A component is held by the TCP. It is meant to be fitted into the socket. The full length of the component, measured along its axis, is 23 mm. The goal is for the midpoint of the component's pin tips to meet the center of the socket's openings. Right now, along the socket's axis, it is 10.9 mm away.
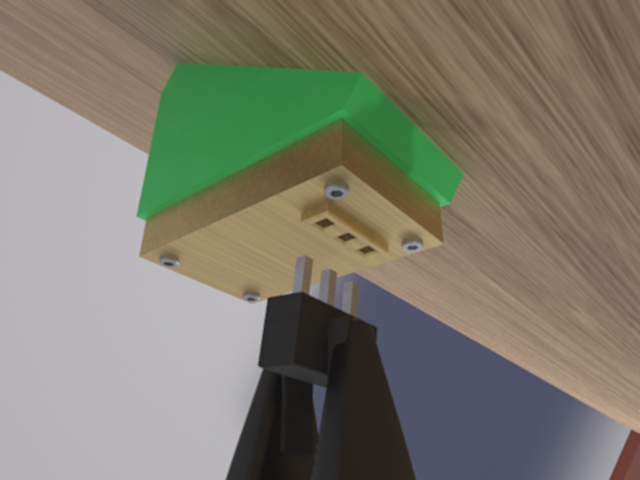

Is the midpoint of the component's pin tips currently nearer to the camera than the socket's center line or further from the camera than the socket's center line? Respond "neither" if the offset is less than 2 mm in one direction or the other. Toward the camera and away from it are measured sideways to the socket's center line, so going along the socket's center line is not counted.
Nearer
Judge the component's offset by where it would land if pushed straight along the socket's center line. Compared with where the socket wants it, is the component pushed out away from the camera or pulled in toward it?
Pulled in
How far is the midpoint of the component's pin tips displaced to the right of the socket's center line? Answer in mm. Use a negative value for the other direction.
-4
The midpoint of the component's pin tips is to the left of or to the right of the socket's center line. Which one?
Left
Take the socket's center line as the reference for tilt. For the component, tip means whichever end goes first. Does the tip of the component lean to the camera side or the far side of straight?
It leans to the camera side, by 4°.
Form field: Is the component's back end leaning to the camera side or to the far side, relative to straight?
The back end leans 4° to the far side.
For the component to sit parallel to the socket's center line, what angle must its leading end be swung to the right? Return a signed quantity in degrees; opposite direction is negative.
-5
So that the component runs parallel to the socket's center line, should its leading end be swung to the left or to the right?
Left
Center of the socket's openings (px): (346, 238)
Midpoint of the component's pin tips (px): (329, 271)
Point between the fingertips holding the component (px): (320, 330)
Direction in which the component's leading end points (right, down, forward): [0.10, -0.91, 0.41]
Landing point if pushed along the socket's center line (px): (329, 227)
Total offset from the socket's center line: 7 mm
